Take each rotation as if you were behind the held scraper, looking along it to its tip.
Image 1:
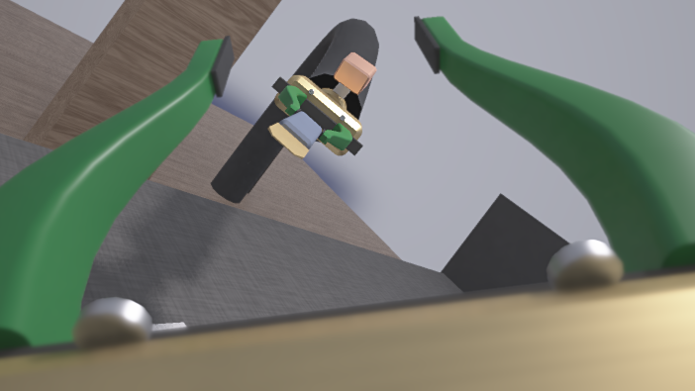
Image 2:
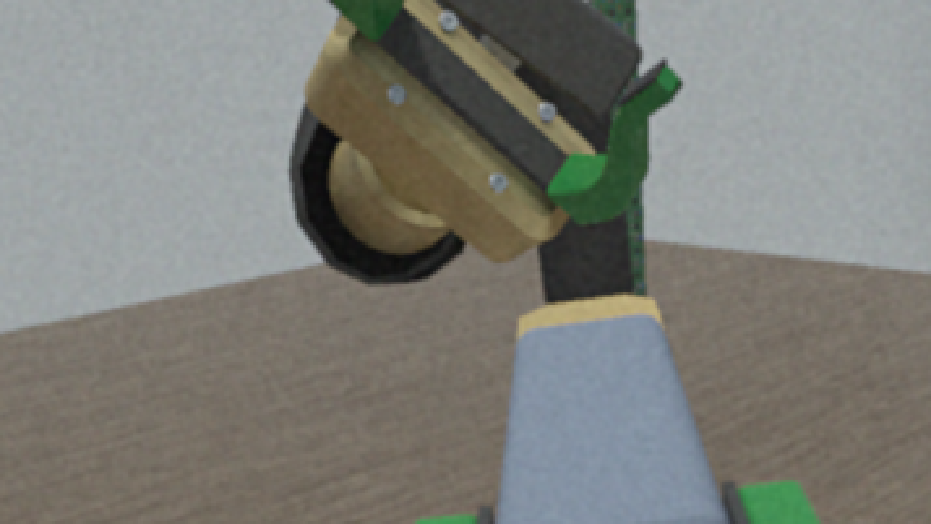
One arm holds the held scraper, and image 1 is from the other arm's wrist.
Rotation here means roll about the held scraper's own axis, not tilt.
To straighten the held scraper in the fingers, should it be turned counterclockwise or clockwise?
Clockwise

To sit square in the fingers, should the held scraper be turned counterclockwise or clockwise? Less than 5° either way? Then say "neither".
neither
